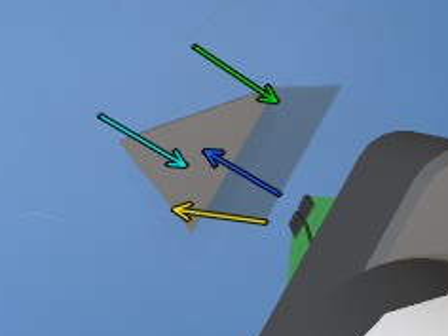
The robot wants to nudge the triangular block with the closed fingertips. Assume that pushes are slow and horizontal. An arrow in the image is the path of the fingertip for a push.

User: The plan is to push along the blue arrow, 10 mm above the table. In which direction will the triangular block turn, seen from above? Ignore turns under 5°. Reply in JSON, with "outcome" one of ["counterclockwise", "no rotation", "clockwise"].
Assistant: {"outcome": "no rotation"}

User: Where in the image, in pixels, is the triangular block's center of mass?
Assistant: (197, 149)

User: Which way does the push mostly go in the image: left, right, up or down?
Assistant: left

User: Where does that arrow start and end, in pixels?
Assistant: From (279, 194) to (205, 151)
